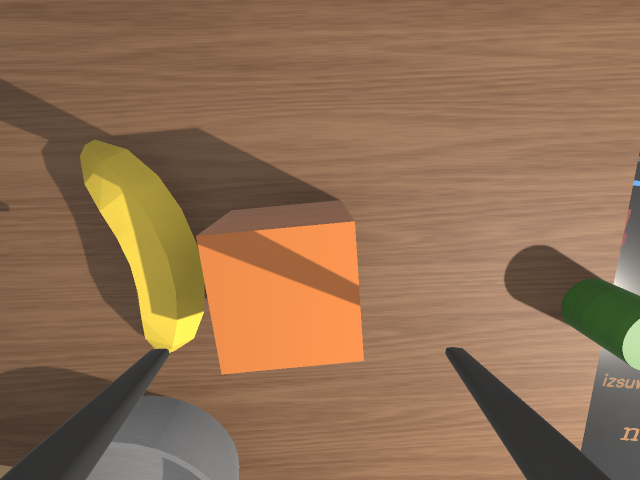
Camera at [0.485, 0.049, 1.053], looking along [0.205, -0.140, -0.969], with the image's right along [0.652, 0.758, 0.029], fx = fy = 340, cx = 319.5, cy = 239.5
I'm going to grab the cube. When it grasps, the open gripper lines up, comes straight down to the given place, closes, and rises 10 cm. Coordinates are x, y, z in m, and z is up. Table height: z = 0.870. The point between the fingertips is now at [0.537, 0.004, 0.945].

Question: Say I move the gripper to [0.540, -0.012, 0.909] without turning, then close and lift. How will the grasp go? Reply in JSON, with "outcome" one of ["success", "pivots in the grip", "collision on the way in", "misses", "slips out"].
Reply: {"outcome": "success"}

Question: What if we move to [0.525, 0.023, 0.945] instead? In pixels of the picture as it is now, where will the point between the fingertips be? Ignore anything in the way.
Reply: [327, 296]

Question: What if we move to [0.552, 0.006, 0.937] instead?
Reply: [339, 363]

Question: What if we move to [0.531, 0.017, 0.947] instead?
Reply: [327, 321]

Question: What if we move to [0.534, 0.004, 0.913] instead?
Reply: [305, 307]

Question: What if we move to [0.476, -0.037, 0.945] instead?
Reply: [99, 304]

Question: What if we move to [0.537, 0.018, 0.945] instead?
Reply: [339, 328]

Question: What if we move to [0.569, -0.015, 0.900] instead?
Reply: [322, 366]
